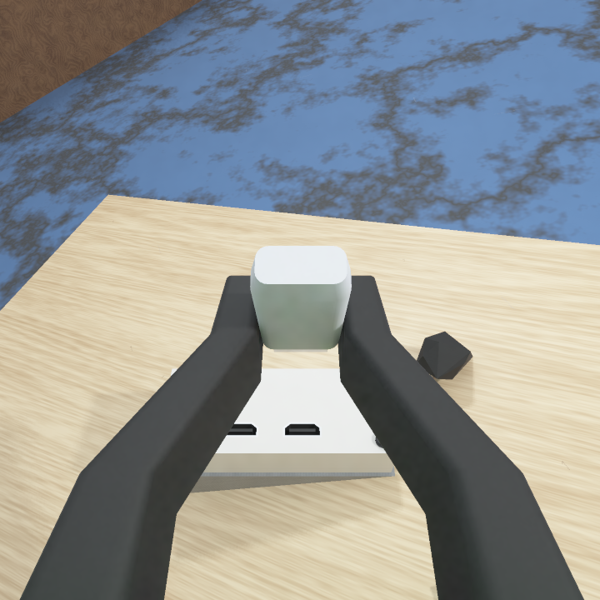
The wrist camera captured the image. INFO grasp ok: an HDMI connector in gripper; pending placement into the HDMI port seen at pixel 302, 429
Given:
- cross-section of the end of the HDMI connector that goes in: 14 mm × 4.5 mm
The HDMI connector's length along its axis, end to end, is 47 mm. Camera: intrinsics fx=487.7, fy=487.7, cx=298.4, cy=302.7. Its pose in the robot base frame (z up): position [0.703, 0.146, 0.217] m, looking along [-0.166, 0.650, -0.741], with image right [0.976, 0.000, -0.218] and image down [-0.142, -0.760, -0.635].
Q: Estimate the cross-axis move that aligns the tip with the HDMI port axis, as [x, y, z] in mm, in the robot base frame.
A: [1.0, 18.2, -0.2]

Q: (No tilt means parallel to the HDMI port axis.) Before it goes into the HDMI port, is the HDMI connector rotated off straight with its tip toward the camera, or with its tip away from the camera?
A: It's rotated with its tip away from the camera.

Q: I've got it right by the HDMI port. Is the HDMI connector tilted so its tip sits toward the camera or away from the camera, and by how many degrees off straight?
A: Tip away from the camera, 18°

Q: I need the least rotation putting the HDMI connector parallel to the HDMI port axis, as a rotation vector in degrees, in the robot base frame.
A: [-18, 0, 4]

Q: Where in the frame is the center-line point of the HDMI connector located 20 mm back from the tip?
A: (300, 317)

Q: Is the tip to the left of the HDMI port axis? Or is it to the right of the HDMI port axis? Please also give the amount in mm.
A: 1 mm left

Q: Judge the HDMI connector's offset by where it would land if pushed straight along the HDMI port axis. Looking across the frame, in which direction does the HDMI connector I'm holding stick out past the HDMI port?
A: To the left.

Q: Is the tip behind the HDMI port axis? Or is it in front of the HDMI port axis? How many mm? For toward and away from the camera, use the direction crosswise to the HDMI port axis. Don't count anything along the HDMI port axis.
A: 18 mm in front

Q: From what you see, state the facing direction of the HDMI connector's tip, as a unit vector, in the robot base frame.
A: [-0.20, 0.32, -0.93]

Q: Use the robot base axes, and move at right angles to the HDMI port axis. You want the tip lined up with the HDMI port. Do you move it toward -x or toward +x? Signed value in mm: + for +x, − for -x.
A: 1

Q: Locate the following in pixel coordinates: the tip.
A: (300, 344)

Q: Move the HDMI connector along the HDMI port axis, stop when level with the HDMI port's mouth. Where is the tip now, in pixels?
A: (300, 471)

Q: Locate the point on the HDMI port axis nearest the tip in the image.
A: (303, 292)

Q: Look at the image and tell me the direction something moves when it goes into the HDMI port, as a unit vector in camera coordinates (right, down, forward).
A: [0.00, 0.65, 0.76]

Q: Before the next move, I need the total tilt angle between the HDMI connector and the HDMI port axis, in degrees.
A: 18
